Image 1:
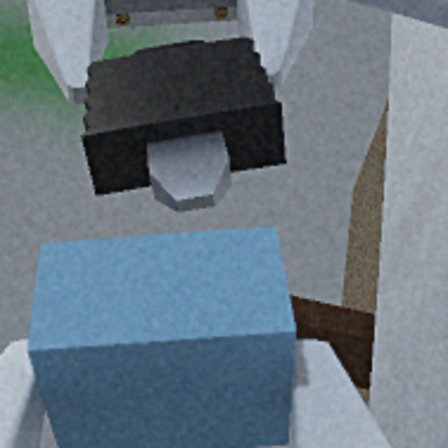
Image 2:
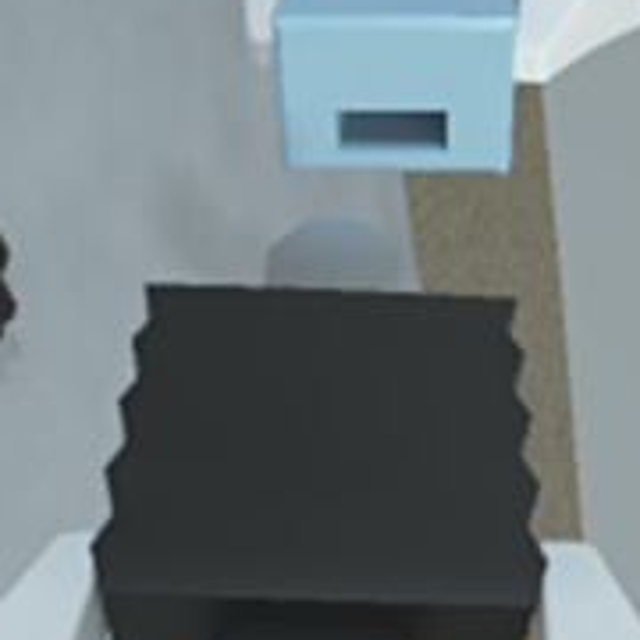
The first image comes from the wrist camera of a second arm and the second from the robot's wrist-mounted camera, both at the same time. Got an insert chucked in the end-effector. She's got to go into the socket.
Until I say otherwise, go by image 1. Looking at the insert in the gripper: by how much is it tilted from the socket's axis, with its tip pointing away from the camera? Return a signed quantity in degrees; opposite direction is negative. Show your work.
Tip at [195, 203]
50 mm back along its center line: [177, 98]
If it were straight, that would be at [186, 84]
The difference has a component of 13.5 px farther from the camera
At about 3.39 px/mm, that's 13.5 / 3.39 = 4.0 mm
Its rear end leans asin(4.0 / 50) = 5° that way, so its tip points closer to the camera
So: -5
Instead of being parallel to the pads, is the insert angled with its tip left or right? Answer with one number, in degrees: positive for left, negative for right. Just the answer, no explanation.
-3
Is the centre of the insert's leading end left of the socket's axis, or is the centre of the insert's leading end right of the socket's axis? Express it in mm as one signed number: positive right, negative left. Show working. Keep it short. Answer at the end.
Tip at [195, 203], socket at [168, 313]
Gap along the axis ≈ 30.0 mm
Pushed straight in, it lands at [203, 308]
Its miss has a component of 35.9 px right
Scale that way ≈ 5.73 px/mm
Offset = 35.9 / 5.73 = 6.3 mm
So: +6.3
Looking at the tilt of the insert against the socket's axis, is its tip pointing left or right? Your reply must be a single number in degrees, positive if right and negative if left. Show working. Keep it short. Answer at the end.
Tip at [195, 203]
50 mm back along its center line: [177, 98]
If it were straight, that would be at [186, 84]
The difference has a component of 9.9 px left
At about 3.94 px/mm, that's 9.9 / 3.94 = 2.5 mm
Its rear end leans asin(2.5 / 50) = 3° that way, so its tip points right
So: +3
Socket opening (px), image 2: [392, 130]
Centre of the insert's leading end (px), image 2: [335, 228]
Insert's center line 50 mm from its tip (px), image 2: [321, 510]
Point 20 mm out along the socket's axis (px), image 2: [384, 194]
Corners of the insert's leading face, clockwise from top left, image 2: [308, 218], [362, 220], [361, 237], [307, 235]
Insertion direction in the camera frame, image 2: [0.01, -0.72, 0.70]
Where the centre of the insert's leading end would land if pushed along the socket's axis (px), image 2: [352, 127]
